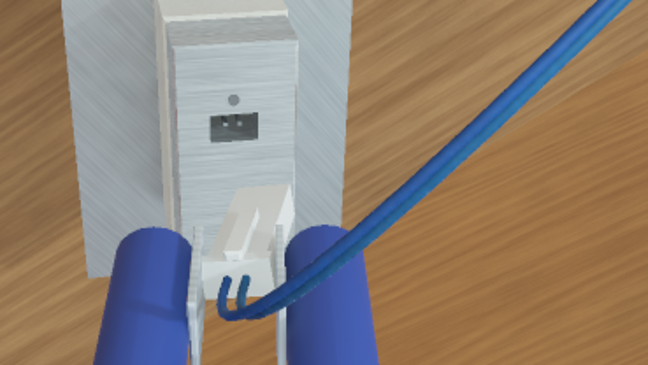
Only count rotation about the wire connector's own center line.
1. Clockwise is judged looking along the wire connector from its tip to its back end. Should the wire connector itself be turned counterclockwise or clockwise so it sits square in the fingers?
counterclockwise
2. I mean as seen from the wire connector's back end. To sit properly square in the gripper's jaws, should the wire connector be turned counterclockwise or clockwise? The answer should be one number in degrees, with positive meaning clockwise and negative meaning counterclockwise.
8
